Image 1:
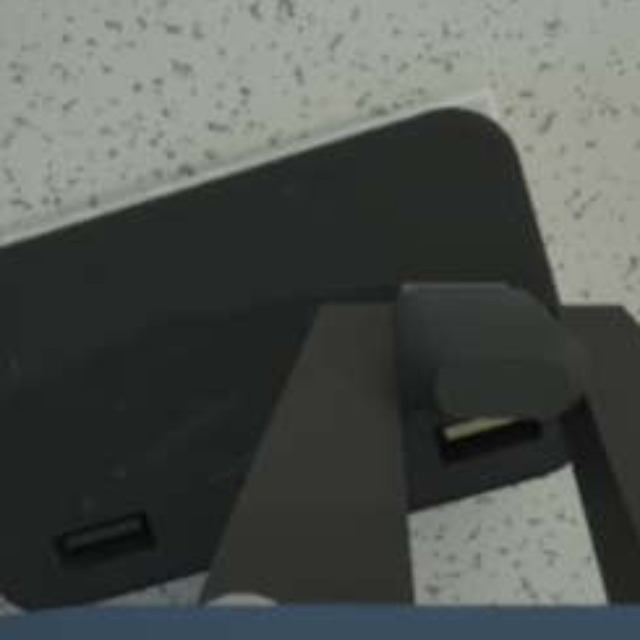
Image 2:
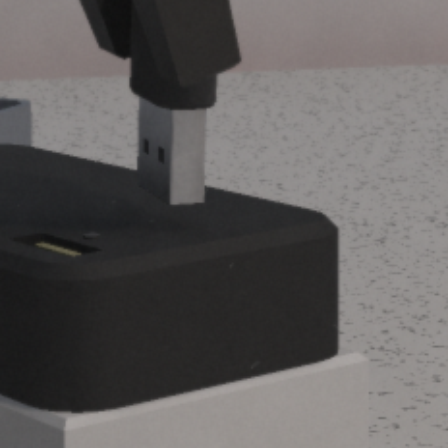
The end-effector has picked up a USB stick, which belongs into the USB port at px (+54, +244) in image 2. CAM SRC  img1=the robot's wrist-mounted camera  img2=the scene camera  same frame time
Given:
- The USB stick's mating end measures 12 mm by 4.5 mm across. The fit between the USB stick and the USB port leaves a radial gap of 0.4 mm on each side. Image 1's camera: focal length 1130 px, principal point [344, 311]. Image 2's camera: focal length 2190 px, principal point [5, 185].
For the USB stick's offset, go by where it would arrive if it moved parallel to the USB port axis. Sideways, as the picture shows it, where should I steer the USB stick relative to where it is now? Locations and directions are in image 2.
Further left
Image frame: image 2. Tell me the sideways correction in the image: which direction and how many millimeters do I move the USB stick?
Left, 14.0 mm
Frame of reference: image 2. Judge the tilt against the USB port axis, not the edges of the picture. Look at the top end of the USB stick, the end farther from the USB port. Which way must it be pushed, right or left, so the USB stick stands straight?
Left
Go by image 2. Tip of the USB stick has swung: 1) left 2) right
1
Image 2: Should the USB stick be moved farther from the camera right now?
No
